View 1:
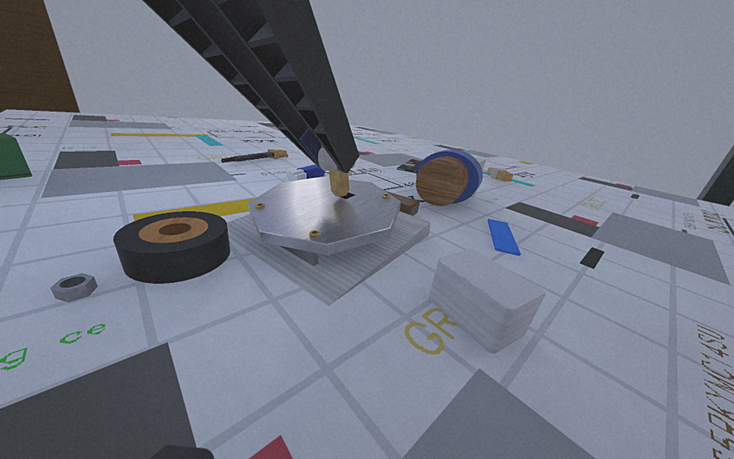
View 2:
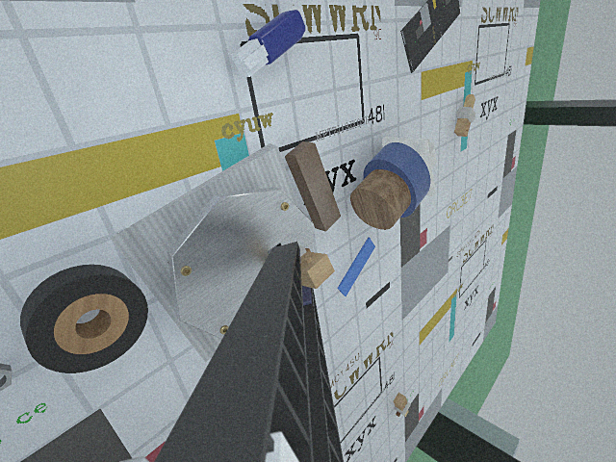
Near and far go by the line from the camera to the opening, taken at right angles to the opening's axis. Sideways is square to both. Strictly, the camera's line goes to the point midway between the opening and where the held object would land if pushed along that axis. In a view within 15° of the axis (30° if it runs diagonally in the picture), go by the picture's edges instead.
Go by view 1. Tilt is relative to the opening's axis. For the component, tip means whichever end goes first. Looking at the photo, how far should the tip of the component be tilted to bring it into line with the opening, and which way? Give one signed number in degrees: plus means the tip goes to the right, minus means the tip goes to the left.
-5.6°

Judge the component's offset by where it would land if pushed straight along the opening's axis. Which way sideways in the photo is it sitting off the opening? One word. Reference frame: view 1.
left

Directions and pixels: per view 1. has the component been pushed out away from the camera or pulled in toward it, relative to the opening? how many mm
pulled in toward the camera, 5.1 mm

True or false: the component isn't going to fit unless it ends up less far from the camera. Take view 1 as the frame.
False

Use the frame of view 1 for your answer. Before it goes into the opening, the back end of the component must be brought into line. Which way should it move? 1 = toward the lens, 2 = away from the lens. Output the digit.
1

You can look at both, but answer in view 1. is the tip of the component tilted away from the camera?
no
